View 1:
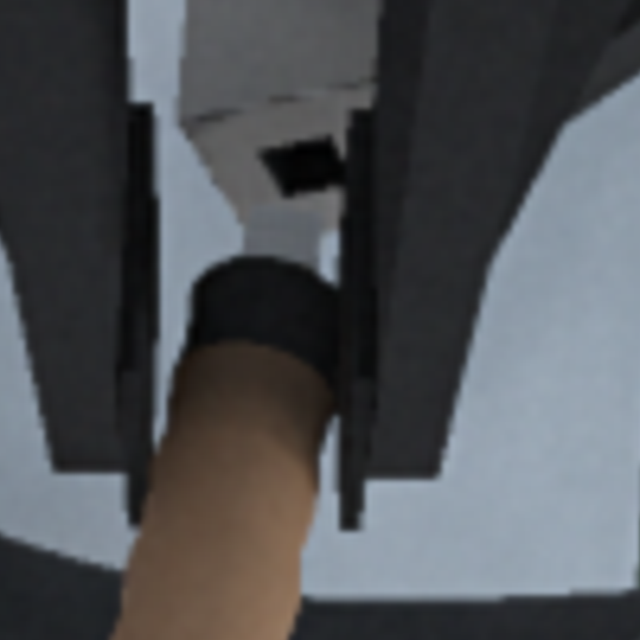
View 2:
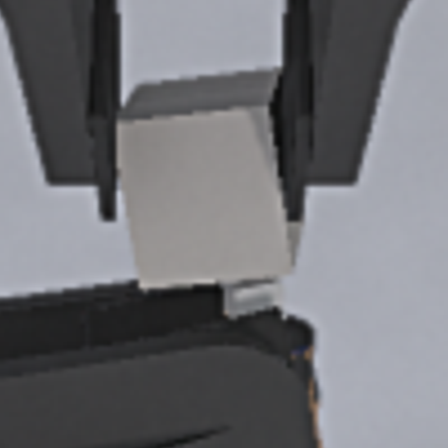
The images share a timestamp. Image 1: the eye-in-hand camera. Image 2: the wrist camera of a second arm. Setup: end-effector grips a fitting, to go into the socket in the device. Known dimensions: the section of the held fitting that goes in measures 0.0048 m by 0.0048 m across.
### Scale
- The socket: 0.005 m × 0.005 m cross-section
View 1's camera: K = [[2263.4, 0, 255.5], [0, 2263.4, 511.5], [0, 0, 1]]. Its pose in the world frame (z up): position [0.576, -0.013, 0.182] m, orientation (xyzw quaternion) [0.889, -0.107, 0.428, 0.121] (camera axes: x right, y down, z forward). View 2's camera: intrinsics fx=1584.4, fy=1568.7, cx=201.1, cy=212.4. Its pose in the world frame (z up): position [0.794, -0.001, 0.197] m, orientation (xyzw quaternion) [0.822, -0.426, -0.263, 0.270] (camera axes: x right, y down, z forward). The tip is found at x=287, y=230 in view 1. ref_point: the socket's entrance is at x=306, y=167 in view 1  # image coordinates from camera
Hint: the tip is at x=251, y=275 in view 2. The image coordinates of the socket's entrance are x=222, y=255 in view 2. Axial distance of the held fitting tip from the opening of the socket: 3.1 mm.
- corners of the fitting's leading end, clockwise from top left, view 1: x=252, y=201, x=324, y=212, x=321, y=258, x=251, y=247
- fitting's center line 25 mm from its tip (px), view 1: x=219, y=548
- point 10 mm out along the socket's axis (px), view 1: x=300, y=291
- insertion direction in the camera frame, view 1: [0.05, -0.86, 0.50]
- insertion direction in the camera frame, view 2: [-0.15, -0.94, -0.31]
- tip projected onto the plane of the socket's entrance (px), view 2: x=247, y=245
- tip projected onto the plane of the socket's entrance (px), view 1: x=289, y=193

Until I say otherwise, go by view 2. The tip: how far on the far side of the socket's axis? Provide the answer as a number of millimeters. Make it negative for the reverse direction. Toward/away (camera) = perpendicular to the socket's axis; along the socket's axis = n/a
1.6

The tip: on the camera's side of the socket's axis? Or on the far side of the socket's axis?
far side

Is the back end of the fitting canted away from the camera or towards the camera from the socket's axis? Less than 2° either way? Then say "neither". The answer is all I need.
away

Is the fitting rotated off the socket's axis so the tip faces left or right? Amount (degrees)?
right, 3.4°

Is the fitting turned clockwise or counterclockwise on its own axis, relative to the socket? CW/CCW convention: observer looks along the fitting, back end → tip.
clockwise

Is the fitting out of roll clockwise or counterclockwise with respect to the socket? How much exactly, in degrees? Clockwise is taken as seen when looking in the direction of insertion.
clockwise, 21.9°

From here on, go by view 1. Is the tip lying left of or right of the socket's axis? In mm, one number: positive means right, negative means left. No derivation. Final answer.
-1.1
